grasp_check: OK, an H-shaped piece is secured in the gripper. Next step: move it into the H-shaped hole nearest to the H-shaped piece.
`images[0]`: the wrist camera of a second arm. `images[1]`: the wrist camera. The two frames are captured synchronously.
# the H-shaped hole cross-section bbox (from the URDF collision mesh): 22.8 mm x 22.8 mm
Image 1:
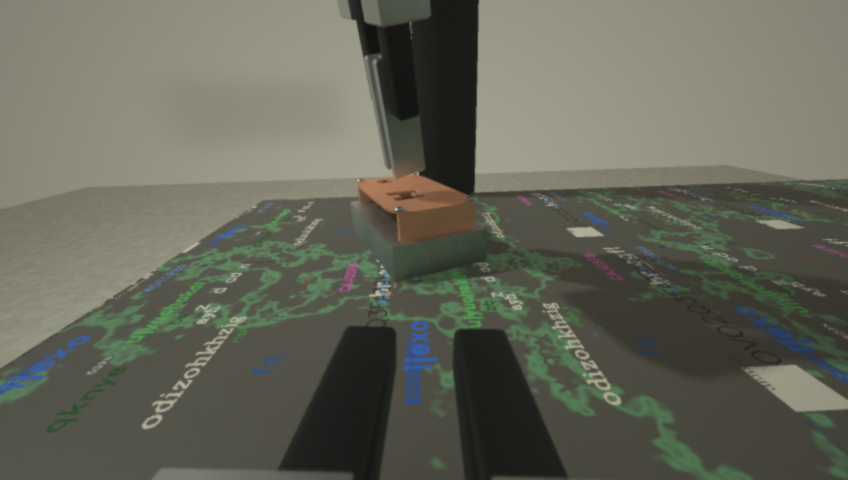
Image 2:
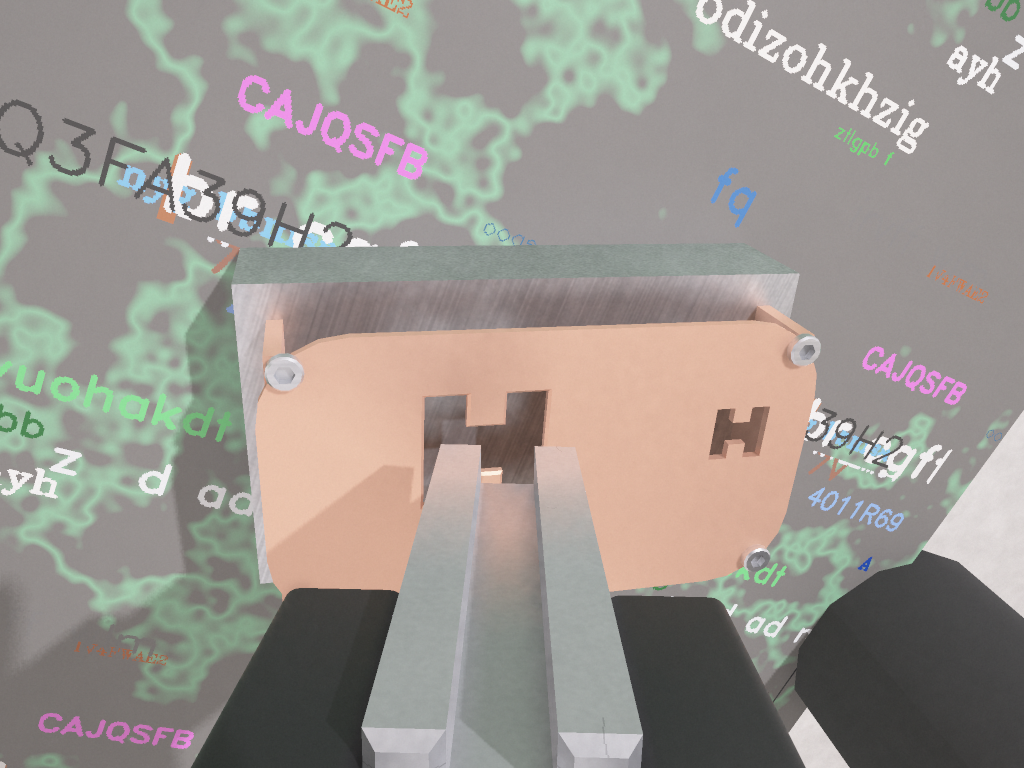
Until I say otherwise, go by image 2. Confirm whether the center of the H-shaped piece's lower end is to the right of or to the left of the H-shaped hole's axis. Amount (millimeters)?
0.2 mm left
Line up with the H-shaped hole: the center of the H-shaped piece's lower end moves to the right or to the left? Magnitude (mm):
0.2 mm right
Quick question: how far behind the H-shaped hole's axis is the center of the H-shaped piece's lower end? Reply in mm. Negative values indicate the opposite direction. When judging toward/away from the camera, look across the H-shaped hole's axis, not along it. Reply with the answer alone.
-0.3
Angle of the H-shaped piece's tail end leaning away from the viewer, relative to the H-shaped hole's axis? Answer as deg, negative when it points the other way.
-15.7
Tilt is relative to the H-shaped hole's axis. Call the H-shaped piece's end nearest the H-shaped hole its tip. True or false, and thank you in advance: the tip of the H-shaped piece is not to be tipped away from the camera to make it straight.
True
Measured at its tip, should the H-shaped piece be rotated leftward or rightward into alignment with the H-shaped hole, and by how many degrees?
Leftward, 8.9°
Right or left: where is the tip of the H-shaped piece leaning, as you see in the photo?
right
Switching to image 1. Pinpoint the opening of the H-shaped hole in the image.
(406, 194)
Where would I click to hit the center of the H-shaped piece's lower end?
(405, 168)
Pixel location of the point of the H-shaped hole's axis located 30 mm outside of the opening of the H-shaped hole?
(404, 151)
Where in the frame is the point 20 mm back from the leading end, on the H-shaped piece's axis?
(400, 141)
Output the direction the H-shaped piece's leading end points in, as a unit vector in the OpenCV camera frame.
[0.10, 0.77, 0.63]
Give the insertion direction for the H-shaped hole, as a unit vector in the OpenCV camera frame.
[0.03, 0.93, 0.37]
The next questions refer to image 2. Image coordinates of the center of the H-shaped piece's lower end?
(506, 505)
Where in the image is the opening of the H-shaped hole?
(485, 450)
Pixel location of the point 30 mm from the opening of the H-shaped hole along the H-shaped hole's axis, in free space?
(525, 548)
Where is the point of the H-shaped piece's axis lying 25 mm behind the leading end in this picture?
(505, 577)
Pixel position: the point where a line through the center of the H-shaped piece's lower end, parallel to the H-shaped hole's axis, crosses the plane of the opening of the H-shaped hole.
(484, 449)
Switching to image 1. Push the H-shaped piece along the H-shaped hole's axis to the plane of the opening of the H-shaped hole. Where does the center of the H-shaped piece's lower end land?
(406, 194)
